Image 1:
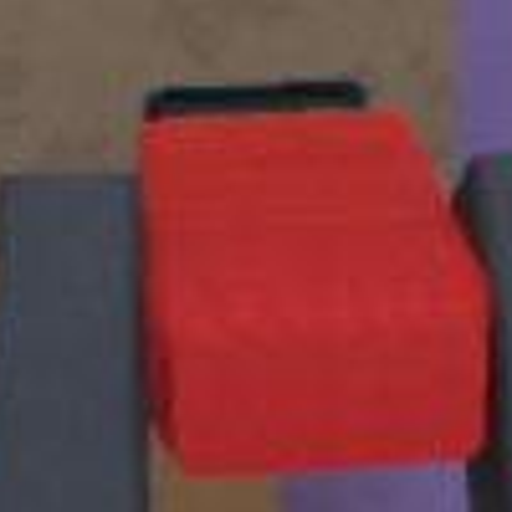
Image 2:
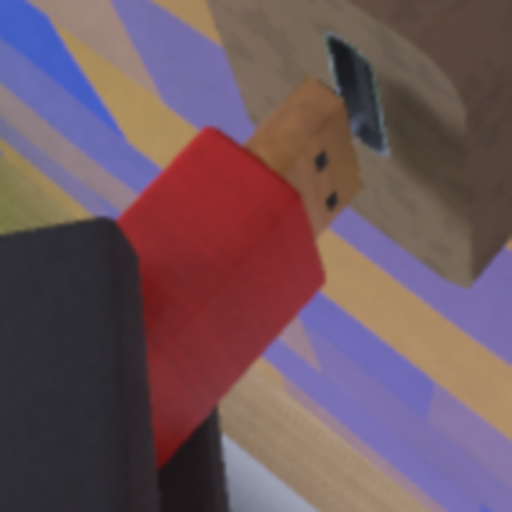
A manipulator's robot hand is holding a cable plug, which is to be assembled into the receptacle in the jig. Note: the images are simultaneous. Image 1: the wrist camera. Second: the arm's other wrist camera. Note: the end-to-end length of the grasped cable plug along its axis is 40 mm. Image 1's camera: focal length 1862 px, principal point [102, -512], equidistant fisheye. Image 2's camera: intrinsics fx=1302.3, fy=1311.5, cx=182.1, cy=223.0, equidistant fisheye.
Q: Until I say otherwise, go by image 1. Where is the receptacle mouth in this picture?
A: [256, 111]
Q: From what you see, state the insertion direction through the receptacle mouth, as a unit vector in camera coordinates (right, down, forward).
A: [0.00, -0.01, 1.00]
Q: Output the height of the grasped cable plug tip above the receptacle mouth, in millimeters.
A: 3.5 mm
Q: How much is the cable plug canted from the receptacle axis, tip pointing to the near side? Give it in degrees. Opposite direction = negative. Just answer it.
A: 0.0
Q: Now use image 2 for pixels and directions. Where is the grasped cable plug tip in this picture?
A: [337, 133]
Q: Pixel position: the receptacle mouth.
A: [358, 97]
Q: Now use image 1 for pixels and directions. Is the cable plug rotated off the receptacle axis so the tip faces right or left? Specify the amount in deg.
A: 0.0 degrees
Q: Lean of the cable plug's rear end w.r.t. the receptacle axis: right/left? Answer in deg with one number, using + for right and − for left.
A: 0.0
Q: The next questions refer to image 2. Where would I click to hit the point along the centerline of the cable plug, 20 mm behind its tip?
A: [162, 324]
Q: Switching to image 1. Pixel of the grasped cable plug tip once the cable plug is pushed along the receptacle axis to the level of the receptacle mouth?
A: [259, 122]
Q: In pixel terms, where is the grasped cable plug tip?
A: [263, 138]
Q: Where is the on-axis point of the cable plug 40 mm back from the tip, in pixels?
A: [329, 402]
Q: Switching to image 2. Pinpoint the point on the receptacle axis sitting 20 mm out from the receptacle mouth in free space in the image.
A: [186, 285]
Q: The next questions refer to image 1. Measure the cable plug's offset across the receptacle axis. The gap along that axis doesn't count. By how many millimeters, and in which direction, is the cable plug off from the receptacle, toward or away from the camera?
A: 0.9 mm away from the camera
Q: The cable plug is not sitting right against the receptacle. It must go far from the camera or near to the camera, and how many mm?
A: Near to the camera, by 0.9 mm.
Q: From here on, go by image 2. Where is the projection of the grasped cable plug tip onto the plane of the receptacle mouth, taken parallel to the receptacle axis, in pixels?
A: [365, 102]
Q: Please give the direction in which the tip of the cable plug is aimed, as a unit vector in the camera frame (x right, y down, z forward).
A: [0.67, -0.72, 0.16]
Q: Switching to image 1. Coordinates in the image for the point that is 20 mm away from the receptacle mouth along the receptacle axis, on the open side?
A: [282, 216]
